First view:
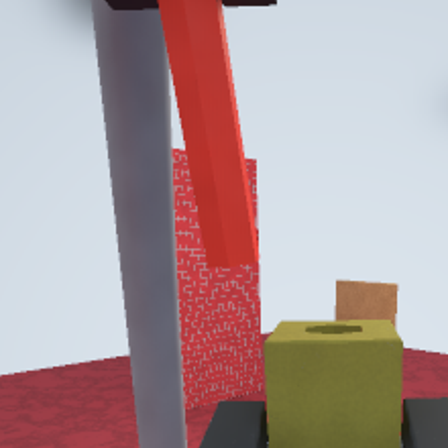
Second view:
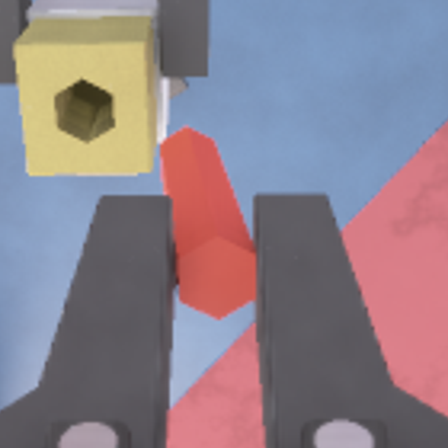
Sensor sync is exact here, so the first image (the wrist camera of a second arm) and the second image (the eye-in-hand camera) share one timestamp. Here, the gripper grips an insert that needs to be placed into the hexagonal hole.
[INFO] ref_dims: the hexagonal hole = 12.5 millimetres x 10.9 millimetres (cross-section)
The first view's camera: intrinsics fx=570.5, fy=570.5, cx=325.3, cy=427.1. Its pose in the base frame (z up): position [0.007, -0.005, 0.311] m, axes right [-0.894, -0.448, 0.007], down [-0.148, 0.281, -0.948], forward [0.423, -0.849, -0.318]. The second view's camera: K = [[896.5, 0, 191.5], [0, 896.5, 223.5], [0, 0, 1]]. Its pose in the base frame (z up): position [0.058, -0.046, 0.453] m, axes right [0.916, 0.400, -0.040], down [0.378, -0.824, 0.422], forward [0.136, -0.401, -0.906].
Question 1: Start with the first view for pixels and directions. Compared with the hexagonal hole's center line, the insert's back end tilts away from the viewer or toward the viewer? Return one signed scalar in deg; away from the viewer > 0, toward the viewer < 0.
-5
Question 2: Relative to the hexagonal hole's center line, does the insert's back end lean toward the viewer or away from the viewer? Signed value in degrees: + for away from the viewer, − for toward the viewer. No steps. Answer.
-5
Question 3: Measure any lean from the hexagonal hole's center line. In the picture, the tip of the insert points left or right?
right
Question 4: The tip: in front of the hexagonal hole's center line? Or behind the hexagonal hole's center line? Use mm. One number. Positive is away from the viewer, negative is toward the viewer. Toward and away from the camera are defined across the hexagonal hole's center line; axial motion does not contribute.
6.5
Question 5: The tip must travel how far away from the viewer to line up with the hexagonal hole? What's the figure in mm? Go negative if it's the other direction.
-6.5
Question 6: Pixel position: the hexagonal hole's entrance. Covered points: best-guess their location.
[333, 329]
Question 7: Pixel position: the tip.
[234, 263]
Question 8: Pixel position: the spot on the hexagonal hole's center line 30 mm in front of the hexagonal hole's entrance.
[331, 156]
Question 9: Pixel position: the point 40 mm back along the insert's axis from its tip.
[192, 15]
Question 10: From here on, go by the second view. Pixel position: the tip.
[187, 156]
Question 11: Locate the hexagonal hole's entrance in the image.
[84, 111]
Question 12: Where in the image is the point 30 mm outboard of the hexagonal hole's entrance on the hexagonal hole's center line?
[60, 171]
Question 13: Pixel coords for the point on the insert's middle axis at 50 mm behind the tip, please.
[214, 265]
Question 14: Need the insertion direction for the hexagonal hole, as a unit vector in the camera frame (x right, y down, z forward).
[0.02, -0.42, 0.91]
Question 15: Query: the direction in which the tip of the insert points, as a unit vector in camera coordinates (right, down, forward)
[-0.07, -0.34, 0.94]
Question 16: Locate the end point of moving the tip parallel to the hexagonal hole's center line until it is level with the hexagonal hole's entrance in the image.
[188, 132]
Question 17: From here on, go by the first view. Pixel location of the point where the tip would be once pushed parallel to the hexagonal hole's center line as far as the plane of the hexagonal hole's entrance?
[238, 326]
